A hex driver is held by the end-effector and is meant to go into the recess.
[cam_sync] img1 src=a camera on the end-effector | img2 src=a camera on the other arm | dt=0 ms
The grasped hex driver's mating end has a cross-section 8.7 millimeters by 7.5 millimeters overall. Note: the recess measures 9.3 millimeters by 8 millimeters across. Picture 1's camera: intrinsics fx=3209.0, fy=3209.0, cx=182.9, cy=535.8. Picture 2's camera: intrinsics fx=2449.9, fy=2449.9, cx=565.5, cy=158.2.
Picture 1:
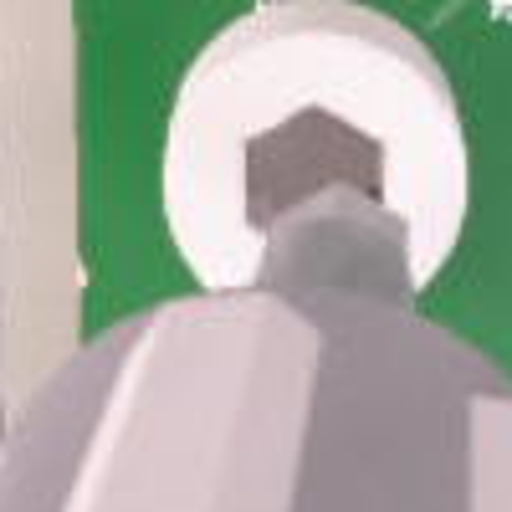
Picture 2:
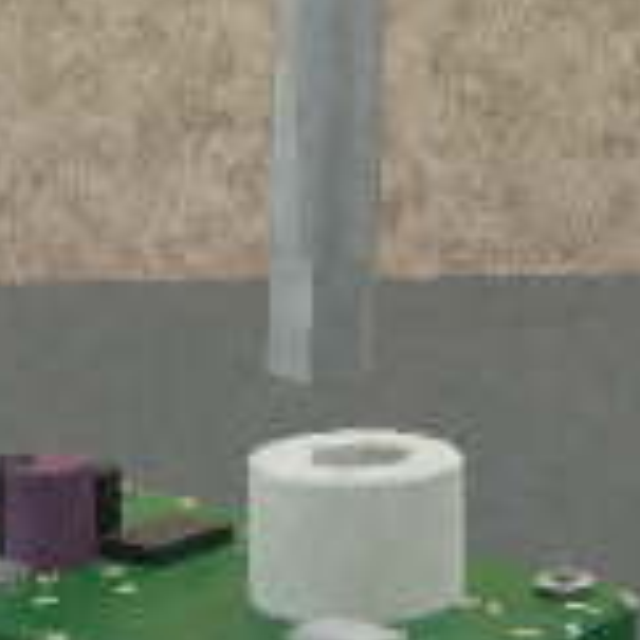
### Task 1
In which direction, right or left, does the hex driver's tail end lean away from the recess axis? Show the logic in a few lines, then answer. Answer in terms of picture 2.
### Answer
Tip at [319, 377]
20 mm back along its center line: [328, 129]
If it were straight, that would be at [314, 129]
The difference has a component of 14.3 px right
At about 12.65 px/mm, that's 14.3 / 12.65 = 1.1 mm
Its tail end leans asin(1.1 / 20) = 3° that way, so its tip points left
So: Right
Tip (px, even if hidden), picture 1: [340, 255]
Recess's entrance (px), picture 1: [315, 185]
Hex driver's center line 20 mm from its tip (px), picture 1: [324, 346]
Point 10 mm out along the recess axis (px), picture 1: [316, 228]
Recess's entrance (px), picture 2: [355, 454]
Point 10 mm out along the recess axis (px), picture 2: [353, 332]
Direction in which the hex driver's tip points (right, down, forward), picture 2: [-0.05, 0.99, 0.09]
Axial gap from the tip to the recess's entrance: 6.3 mm
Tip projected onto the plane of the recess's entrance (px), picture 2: [320, 453]
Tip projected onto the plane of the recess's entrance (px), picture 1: [339, 228]
